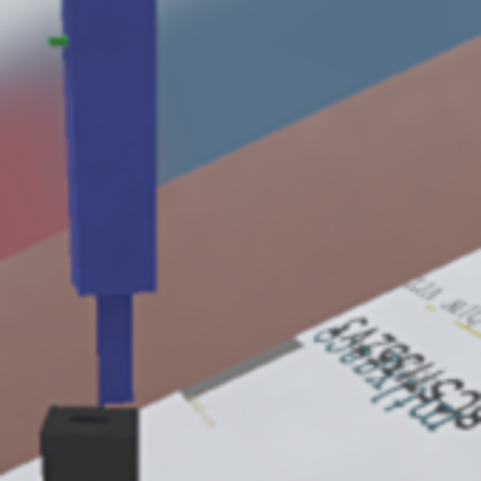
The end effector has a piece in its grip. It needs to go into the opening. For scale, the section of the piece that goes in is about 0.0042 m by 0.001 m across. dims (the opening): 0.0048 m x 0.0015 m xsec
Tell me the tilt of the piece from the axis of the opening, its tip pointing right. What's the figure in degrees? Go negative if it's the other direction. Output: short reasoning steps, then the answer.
Tip at [115, 403]
30 mm back along its center line: [110, 130]
If it were straight, that would be at [108, 134]
The difference has a component of 2.5 px right
At about 9.67 px/mm, that's 2.5 / 9.67 = 0.3 mm
Its tail end leans asin(0.3 / 30) = 1° that way, so its tip points left
So: -1

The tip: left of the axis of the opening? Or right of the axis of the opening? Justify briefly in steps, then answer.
Tip at [115, 403], opening at [90, 419]
Gap along the axis ≈ 2.0 mm
Pushed straight in, it lands at [115, 418]
Its miss has a component of 25.8 px right
Scale that way ≈ 8.46 px/mm
Offset = 25.8 / 8.46 = 3.0 mm
So: right

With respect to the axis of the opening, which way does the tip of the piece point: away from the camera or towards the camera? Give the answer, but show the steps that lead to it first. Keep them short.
Tip at [115, 403]
30 mm back along its center line: [110, 130]
If it were straight, that would be at [108, 134]
The difference has a component of 5.5 px away from the camera
At about 2.07 px/mm, that's 5.5 / 2.07 = 2.7 mm
Its tail end leans asin(2.7 / 30) = 5° that way, so its tip points towards the camera
So: towards
